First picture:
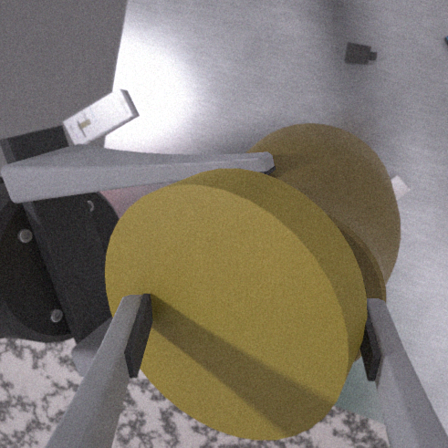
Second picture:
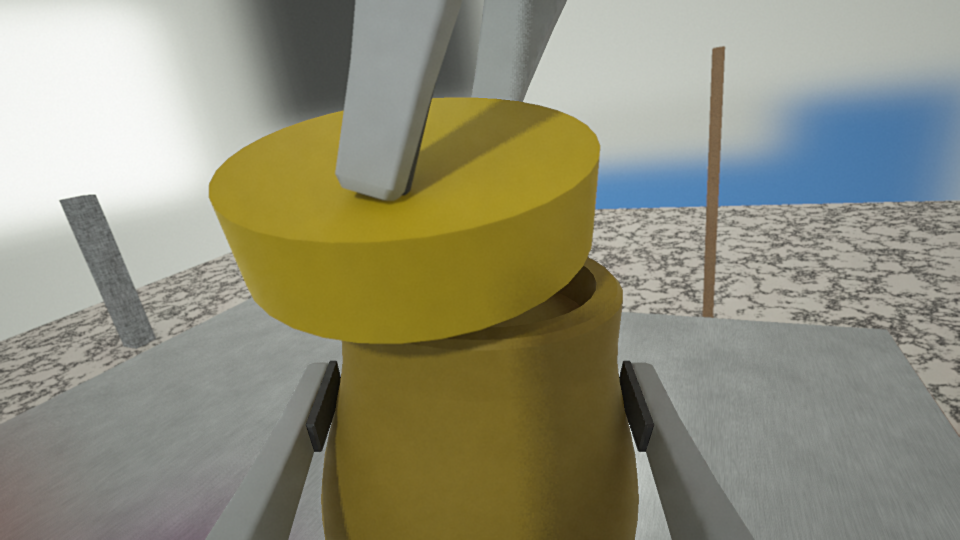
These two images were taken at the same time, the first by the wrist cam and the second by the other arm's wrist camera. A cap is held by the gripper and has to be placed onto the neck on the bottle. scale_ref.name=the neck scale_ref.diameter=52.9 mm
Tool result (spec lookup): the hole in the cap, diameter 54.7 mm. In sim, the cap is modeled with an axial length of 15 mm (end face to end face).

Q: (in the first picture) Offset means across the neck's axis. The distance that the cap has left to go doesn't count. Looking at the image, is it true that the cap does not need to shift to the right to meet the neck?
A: No

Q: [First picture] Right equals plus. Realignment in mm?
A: 9.5 mm

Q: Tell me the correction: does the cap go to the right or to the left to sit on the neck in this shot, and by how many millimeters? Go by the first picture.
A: To the right, 9.5 millimeters

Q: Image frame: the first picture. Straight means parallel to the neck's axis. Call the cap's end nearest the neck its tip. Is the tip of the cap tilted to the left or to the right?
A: The tip is tilted to the right.

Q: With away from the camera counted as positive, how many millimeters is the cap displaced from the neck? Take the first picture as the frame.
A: -6.1 mm

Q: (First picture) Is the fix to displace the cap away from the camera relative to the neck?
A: Yes

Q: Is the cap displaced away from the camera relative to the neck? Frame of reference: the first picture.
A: No
